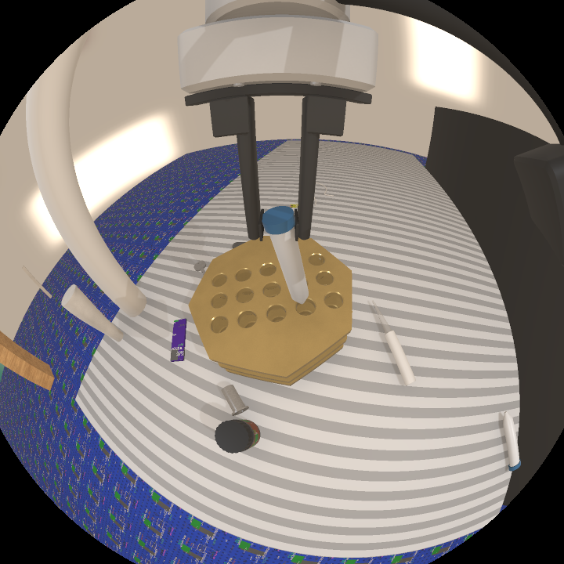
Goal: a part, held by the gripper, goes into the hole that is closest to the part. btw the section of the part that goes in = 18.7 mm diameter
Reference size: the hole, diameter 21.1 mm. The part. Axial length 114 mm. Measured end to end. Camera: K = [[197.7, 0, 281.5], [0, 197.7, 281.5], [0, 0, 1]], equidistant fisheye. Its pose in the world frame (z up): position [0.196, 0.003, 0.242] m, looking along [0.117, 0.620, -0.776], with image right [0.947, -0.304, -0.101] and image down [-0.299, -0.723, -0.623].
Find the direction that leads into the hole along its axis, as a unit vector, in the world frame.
[0.00, 0.00, -1.00]

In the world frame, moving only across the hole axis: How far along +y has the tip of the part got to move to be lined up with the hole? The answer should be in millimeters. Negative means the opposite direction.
-5.8

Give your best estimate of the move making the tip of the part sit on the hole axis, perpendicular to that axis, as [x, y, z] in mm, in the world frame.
[1.9, -5.8, 0.0]

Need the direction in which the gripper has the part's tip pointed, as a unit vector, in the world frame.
[0.12, -0.01, -0.99]

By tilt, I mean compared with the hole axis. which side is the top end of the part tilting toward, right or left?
left

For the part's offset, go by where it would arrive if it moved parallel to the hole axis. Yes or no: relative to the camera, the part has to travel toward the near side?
Yes

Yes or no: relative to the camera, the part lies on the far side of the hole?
Yes

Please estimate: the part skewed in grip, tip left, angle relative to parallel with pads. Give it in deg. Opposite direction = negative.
-13

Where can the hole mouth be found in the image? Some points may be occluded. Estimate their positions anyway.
(305, 306)

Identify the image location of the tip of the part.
(302, 302)

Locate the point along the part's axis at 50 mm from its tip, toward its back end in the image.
(294, 273)

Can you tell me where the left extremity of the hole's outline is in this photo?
(295, 306)

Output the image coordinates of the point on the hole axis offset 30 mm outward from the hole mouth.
(305, 289)

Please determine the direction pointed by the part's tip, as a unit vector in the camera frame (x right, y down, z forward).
[0.22, 0.59, 0.78]

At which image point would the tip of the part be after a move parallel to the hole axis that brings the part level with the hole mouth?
(302, 302)
